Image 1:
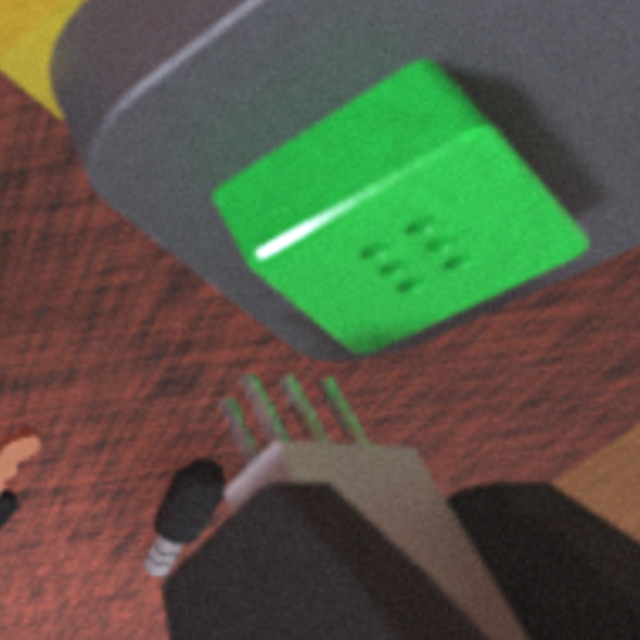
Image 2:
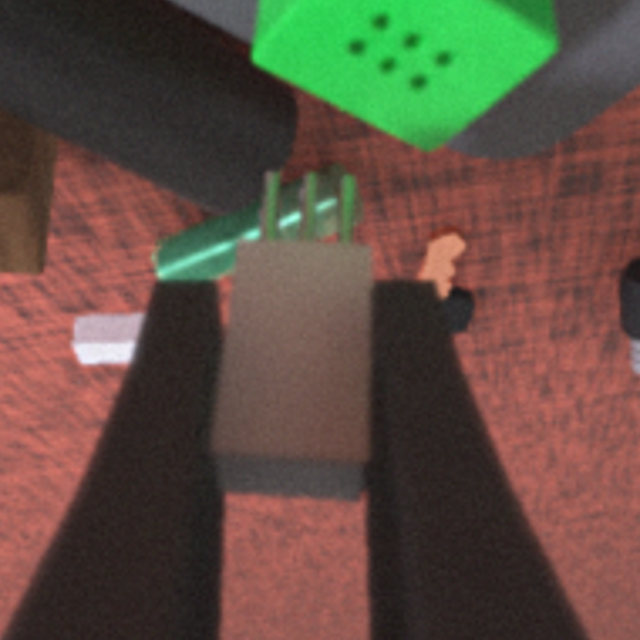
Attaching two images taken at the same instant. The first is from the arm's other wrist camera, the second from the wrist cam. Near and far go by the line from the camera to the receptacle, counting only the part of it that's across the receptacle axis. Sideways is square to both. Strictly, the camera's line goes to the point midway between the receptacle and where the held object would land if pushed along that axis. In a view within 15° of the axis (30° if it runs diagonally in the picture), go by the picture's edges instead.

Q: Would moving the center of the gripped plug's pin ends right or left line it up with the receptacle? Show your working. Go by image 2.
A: Tip at [310, 189], receptacle at [402, 54]
Gap along the axis ≈ 6.3 mm
Pushed straight in, it lands at [314, 140]
Its miss has a component of 84.5 px left
Scale that way ≈ 10.67 px/mm
Offset = 84.5 / 10.67 = 7.9 mm
Answer: Right
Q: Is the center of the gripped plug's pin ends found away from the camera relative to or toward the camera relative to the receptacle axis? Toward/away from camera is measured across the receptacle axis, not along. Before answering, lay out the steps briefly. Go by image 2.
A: Image 2: tip at [310, 189], receptacle at [402, 54]
Image 1: tip at [275, 391], receptacle at [416, 257]
Let g be the gap along the axis, d the offset away from image 2's camera, and s the offset to the right in image 2
s ≈ -7.9 mm
In image 2 it looks 12.3 mm out along the axis: 0.67 g + 0.74 d + 0.05 s = 12.3
In image 1 it looks -13.9 mm across the axis (right is positive): -0.77 d + 0.64 s = -13.9
Solving: g = 6.3 mm, d = 11.5 mm
Answer: Away
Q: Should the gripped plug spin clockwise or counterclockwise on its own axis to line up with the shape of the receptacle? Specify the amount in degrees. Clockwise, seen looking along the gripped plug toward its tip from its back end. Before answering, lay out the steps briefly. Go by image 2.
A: Across its tip, its midline runs from [268, 187] to [352, 191]
Matched to the receptacle, that would run from [275, 172] to [344, 205]
So it's rolled about 33° counterclockwise
Answer: Clockwise, 33°
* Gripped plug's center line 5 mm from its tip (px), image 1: [296, 433]
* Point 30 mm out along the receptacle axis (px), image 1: [627, 555]
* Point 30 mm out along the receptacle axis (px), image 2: [403, 353]
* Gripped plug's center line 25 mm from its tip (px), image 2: [292, 435]
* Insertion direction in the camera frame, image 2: [0.07, -0.80, 0.60]
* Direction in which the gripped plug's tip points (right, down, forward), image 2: [0.07, -0.80, 0.60]
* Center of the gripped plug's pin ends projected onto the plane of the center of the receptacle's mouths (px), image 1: [250, 342]
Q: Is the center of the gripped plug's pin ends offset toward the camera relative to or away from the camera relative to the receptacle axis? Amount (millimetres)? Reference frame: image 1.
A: Away, 2.4 mm
